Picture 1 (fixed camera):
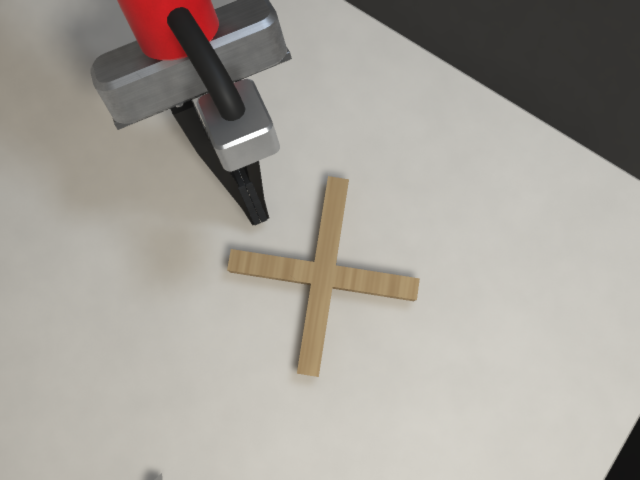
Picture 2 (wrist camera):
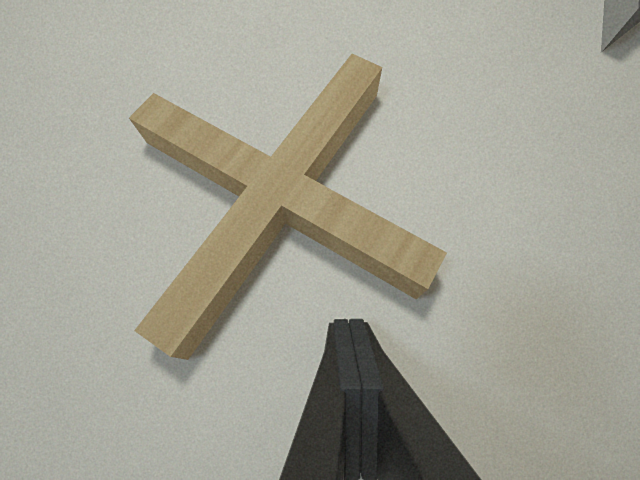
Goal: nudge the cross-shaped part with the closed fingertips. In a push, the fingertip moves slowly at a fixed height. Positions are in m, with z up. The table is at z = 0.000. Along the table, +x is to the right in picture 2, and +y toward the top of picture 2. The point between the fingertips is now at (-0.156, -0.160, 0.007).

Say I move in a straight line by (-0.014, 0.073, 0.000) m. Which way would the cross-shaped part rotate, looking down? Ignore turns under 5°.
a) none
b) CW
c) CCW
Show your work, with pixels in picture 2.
The push goes from (348, 352) to (311, 176).
In picture 2, it goes mostly up.
The center of mass is at (278, 191).
The push's line passes right of the center of mass.
Pushing up, right of the center of mass, turns it counterclockwise.
Answer: c

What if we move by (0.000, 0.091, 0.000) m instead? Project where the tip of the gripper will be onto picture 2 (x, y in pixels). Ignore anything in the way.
(342, 142)
